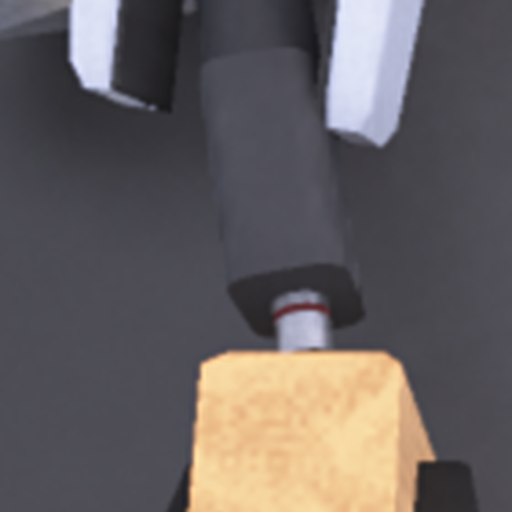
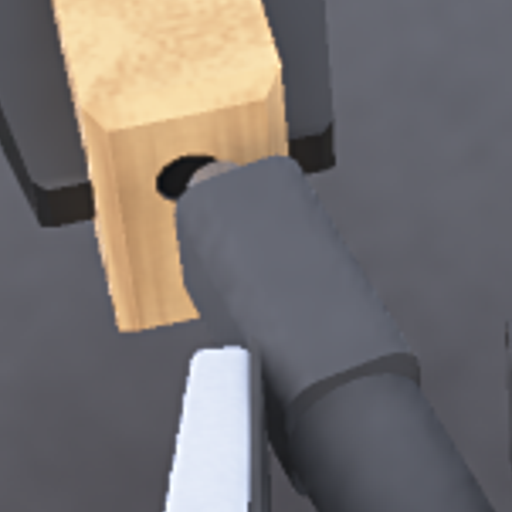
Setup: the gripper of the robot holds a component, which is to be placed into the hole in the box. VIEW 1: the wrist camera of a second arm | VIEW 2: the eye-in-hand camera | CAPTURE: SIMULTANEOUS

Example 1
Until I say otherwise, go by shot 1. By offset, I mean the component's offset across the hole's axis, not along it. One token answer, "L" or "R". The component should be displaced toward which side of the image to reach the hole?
R

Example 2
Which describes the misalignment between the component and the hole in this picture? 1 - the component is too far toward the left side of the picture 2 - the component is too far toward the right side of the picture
1

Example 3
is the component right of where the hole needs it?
no

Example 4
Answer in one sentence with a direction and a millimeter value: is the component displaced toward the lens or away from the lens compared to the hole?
It is displaced 0.7 mm toward the lens.

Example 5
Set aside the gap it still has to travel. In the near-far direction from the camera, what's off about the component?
It's too near the camera.

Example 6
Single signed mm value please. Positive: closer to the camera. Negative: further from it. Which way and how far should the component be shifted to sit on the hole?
-0.7

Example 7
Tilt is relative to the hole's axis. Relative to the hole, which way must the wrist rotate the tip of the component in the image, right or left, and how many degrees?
Left, 11 degrees

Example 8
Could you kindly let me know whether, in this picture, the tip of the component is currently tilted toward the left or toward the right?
The tip is tilted toward the right.
